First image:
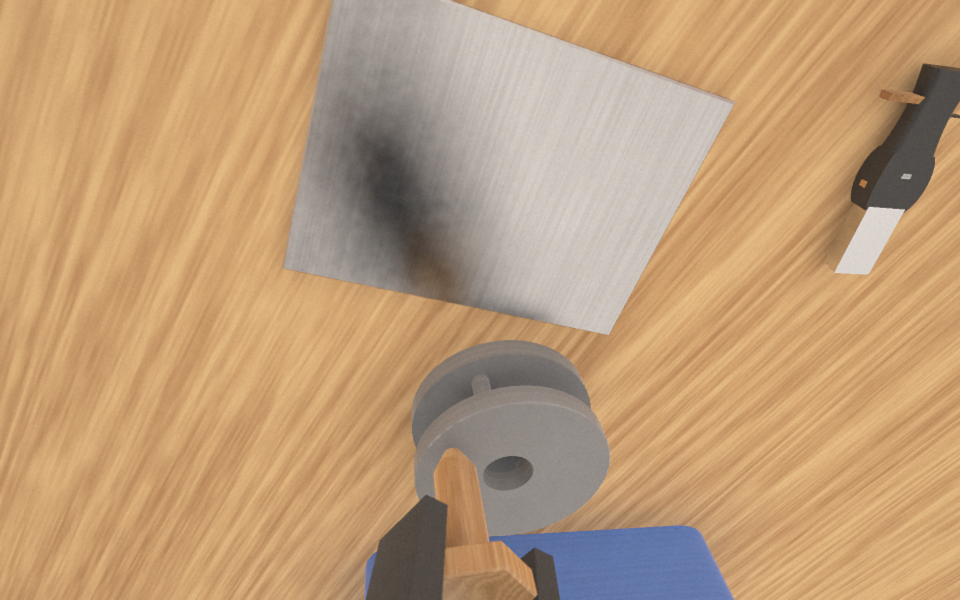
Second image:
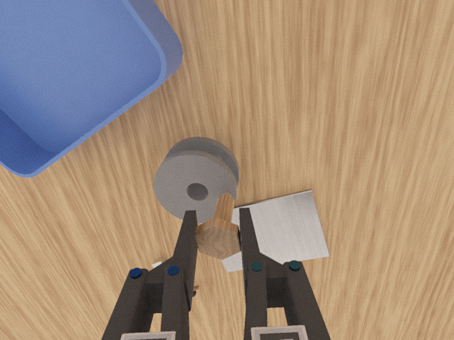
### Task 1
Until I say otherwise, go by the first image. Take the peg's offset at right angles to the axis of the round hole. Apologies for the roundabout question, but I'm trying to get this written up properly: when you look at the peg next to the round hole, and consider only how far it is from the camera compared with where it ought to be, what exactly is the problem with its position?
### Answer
It's too close to the camera
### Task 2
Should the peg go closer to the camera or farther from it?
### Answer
Farther
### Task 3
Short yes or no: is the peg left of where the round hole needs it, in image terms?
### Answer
Yes
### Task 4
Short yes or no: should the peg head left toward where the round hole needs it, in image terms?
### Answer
No
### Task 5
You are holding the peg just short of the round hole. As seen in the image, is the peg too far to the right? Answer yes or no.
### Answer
No
